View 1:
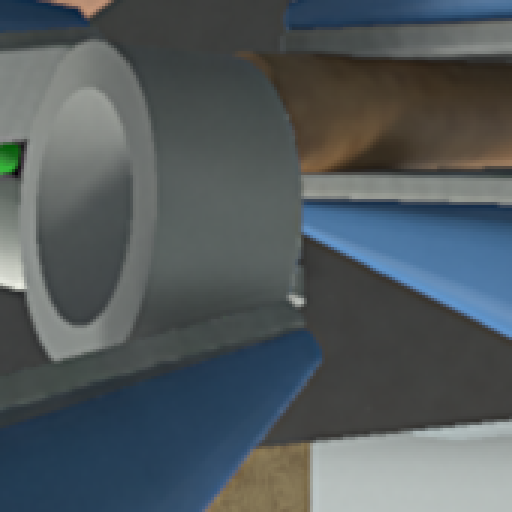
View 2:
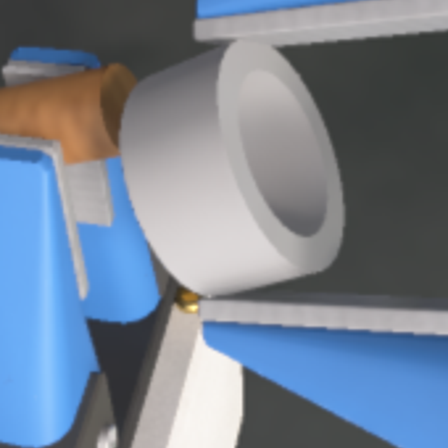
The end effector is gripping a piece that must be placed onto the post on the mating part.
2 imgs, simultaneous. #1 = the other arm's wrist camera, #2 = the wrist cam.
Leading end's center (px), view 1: (216, 212)
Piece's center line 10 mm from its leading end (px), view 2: (276, 155)
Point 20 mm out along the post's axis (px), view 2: (307, 75)
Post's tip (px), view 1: (243, 113)
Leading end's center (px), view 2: (187, 185)
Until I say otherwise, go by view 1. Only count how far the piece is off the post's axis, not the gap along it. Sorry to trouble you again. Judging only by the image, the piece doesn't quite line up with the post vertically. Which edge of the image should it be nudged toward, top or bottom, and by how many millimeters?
Top, 7.5 mm
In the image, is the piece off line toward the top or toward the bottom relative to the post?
Toward the bottom
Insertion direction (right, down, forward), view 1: [0.82, 0.00, 0.57]
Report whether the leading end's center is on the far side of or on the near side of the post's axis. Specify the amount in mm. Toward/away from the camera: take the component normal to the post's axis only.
Near side, 4.9 mm
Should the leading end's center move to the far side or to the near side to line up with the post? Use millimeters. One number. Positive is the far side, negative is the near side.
+4.9
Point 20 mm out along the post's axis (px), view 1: (26, 112)
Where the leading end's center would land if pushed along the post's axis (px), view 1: (288, 208)
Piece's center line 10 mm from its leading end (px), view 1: (91, 207)
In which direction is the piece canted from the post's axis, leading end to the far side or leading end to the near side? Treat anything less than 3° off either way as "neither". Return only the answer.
Near side
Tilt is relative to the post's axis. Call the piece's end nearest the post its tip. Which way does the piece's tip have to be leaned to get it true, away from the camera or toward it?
Away
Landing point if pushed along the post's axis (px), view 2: (126, 193)
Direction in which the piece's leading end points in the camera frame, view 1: [0.90, 0.07, 0.43]
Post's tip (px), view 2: (123, 109)
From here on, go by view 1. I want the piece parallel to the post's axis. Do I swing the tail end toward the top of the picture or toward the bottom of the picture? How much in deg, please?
Down, 4.3°
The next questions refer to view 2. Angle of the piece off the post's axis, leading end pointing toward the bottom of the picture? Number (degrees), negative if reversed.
+9.9
